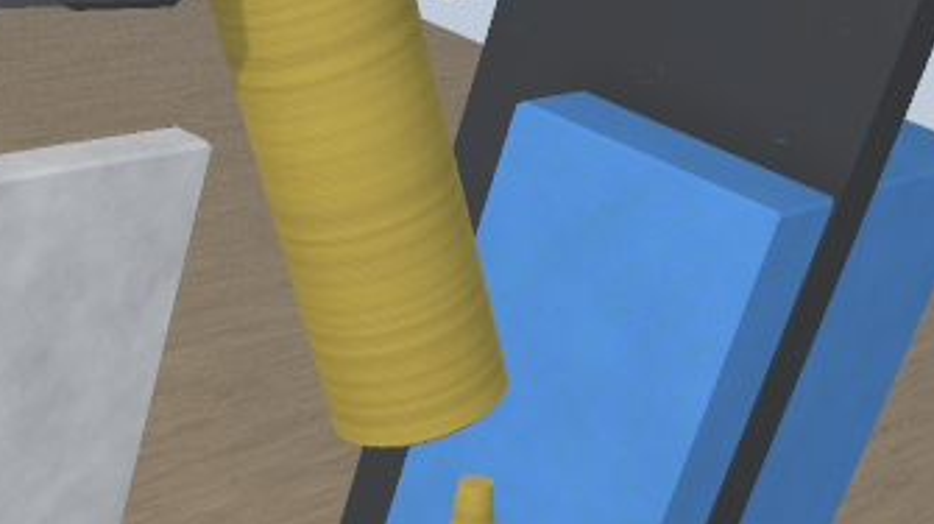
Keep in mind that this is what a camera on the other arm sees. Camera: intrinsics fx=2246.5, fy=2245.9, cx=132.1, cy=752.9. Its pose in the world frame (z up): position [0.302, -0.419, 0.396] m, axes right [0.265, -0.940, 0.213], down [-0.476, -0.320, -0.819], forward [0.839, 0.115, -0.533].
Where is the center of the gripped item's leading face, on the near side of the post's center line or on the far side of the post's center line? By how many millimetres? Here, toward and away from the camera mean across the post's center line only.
Far side, 3.3 mm
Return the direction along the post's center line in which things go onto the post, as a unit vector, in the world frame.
[0.01, -0.22, -0.98]
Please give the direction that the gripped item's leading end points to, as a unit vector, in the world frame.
[0.15, -0.48, -0.87]
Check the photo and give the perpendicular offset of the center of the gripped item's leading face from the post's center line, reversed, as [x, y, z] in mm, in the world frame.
[-2.8, -4.2, 0.9]
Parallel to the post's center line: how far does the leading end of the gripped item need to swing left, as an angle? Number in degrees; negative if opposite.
+17
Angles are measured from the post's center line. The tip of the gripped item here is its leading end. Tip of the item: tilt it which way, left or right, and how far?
17° to the left
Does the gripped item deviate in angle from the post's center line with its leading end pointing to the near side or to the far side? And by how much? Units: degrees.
Far side, 6 deg
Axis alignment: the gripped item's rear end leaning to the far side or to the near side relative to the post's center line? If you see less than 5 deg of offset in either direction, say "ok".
Near side
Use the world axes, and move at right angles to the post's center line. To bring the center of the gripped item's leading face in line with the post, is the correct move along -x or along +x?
-x
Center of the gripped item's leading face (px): [420, 403]
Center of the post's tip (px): [475, 481]
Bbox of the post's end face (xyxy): [458, 474, 493, 488]
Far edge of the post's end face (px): [476, 474]
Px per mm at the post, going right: 15.4
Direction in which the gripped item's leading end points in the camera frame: [0.30, 0.79, 0.53]
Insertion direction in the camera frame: [0.00, 0.86, 0.51]
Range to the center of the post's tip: 15.0 cm
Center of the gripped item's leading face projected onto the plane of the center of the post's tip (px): [417, 458]
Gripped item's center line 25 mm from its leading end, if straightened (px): [447, 14]
